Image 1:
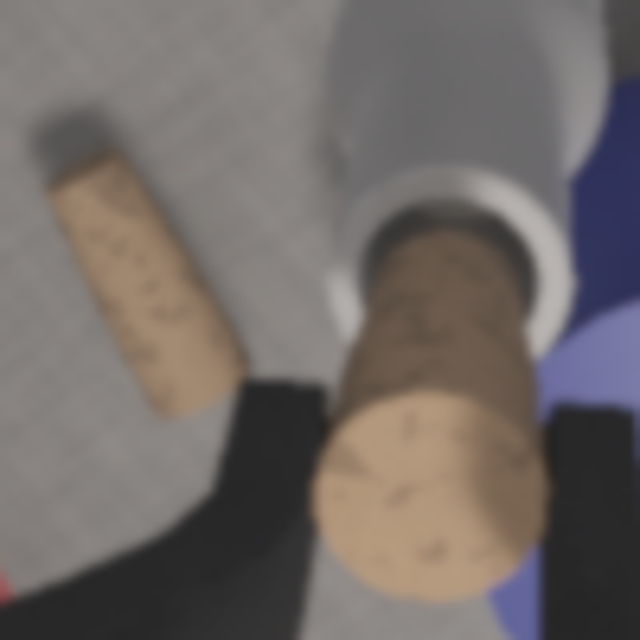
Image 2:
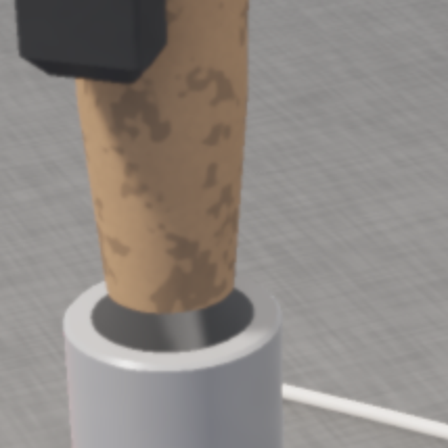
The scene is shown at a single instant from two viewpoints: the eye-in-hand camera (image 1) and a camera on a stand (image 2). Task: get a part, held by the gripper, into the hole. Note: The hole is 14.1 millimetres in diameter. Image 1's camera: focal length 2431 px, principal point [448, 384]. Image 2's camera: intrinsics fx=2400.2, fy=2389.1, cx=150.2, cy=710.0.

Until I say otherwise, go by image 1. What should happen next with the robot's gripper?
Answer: It's lined up and straight, so slide it straight in.
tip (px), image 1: [446, 299]
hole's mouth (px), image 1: [448, 284]
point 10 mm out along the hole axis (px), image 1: [443, 336]
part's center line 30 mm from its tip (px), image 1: [432, 479]
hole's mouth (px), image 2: [172, 313]
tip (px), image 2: [170, 283]
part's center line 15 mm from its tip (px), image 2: [163, 116]
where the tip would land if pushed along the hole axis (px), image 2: [171, 313]
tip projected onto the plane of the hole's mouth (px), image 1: [448, 285]
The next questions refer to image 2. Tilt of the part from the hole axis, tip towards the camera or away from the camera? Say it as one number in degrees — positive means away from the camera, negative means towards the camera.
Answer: 0.2
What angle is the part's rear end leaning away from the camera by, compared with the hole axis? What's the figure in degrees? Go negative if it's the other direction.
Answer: -0.2
